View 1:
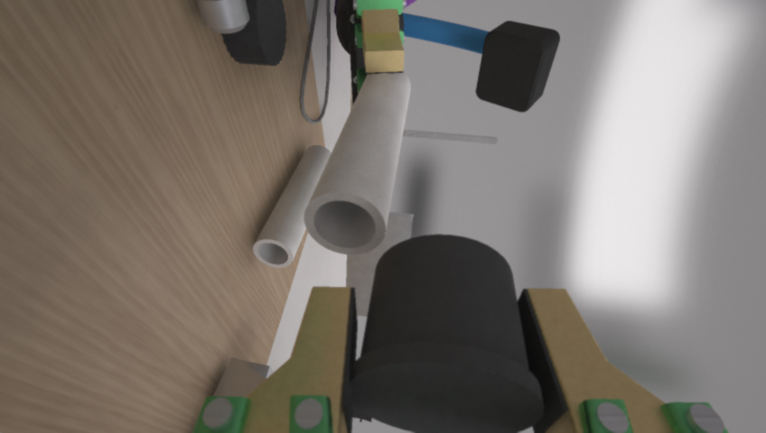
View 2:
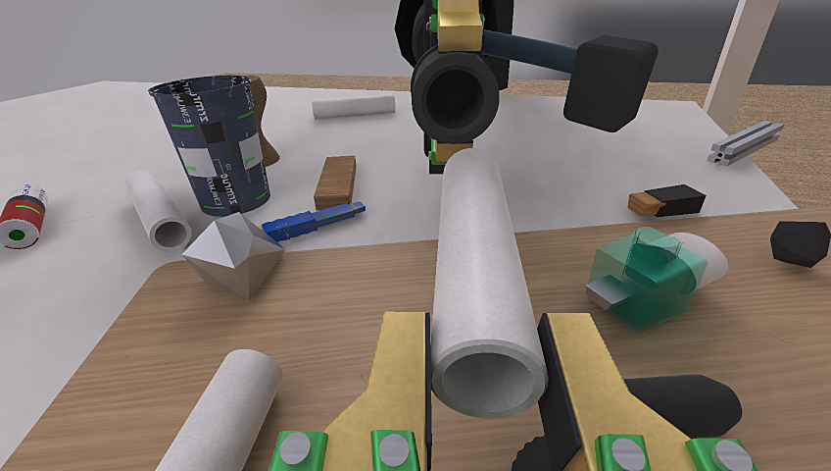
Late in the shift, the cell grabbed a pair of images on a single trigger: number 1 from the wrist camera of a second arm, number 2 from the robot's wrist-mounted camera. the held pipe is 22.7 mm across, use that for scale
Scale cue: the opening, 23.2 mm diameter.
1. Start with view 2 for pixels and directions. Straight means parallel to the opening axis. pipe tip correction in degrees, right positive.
-3
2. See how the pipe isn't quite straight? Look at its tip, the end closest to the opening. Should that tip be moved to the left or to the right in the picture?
Left
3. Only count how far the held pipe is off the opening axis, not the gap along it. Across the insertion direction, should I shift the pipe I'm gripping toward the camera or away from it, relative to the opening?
I should shift it toward the camera.
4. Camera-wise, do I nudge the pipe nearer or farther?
nearer
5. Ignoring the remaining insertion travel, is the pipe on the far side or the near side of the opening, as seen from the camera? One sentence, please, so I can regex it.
It is on the far side.
